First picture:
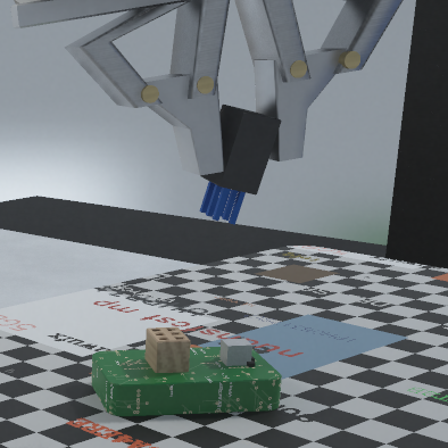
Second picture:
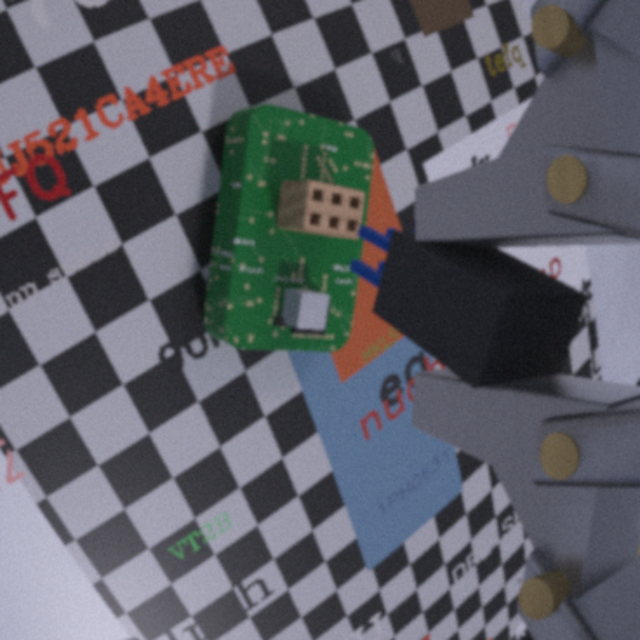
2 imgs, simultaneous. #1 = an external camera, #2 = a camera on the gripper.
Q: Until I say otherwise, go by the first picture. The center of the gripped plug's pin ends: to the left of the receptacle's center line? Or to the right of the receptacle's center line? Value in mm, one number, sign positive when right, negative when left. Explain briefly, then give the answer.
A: Tip at (216, 217), receptacle at (168, 333)
Gap along the axis ≈ 40.1 mm
Pushed straight in, it lands at (208, 351)
Its miss has a component of 41.3 px right
Scale that way ≈ 3.32 px/mm
Offset = 41.3 / 3.32 = 12.4 mm
Final answer: 12.4
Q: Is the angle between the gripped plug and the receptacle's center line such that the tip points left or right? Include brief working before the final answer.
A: Tip at (216, 217)
30 mm back along its center line: (251, 112)
If it were straight, that would be at (223, 109)
The difference has a component of 27.9 px right
At about 3.74 px/mm, that's 27.9 / 3.74 = 7.5 mm
Its rear end leans asin(7.5 / 30) = 14° that way, so its tip points left
Final answer: Left
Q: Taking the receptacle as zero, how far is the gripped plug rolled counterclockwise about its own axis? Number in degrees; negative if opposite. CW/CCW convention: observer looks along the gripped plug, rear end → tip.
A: 5
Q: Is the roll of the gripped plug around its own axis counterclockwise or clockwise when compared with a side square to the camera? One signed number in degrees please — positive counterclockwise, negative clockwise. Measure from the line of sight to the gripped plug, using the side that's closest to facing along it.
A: 24
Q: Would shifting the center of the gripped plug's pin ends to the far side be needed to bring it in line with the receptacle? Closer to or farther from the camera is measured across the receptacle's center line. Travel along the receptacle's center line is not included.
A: Yes
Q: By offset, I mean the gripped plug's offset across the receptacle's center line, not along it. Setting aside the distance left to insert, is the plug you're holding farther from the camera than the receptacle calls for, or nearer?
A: Nearer
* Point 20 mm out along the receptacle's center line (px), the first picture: (171, 271)
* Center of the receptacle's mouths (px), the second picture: (335, 210)
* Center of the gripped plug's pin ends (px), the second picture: (386, 249)
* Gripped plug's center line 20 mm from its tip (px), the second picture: (478, 304)
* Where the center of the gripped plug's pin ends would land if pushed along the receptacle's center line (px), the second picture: (249, 231)
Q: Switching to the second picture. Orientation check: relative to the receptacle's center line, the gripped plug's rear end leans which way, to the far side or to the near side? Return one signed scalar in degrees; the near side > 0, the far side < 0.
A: 2
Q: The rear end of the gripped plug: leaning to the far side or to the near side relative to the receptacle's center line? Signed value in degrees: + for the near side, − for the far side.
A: 2
